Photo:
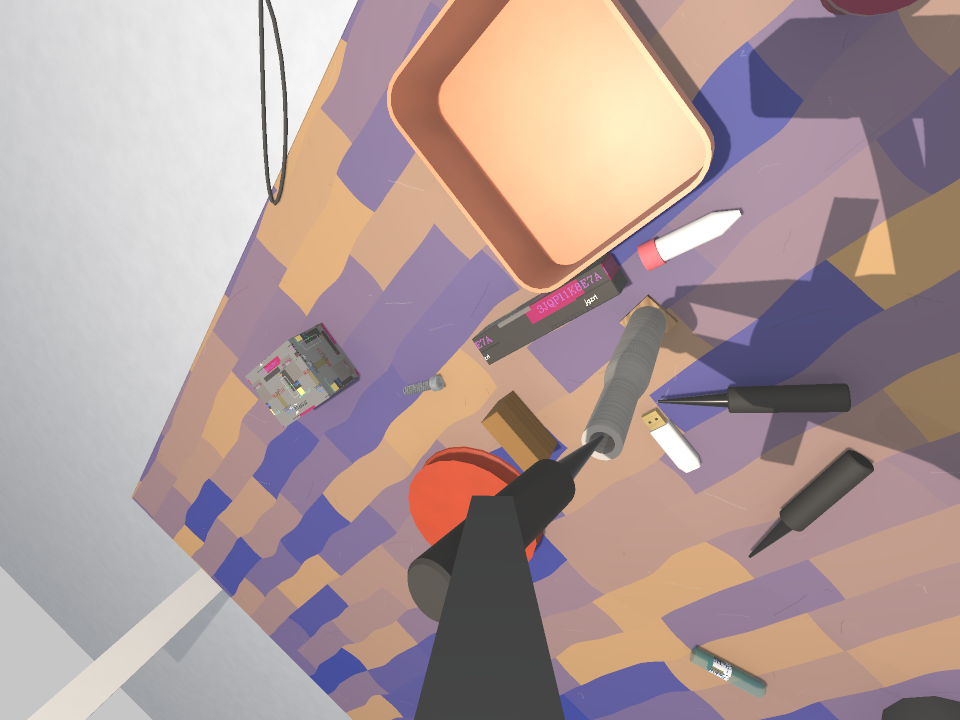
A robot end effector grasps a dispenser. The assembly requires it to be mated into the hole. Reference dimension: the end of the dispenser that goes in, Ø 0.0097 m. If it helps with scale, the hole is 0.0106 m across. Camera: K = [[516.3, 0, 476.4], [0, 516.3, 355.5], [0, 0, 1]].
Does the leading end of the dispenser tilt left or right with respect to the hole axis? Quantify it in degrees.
13° right
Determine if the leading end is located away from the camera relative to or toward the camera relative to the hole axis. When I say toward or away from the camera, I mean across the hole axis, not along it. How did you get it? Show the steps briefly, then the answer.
Leading end at [601, 437], hole at [601, 442]
Gap along the axis ≈ 8.0 mm
Pushed straight in, it lands at [605, 426]
Its miss has a component of 16.4 px toward the camera
Scale that way ≈ 2.02 px/mm
Offset = 16.4 / 2.02 = 8.1 mm
Final answer: Toward
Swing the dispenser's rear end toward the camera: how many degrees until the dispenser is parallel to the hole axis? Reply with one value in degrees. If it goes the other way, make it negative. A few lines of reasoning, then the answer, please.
Leading end at [601, 437]
50 mm back along its center line: [542, 491]
If it were straight, that would be at [569, 520]
The difference has a component of 12.2 px toward the camera
At about 2.37 px/mm, that's 12.2 / 2.37 = 5.1 mm
Its rear end leans asin(5.1 / 50) = 6° that way, so its leading end points away from the camera
Final answer: -6
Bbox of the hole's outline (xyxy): [589, 431, 614, 453]
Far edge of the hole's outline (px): [598, 452]
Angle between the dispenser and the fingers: 34°
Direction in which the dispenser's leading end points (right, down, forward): [0.57, -0.22, 0.79]
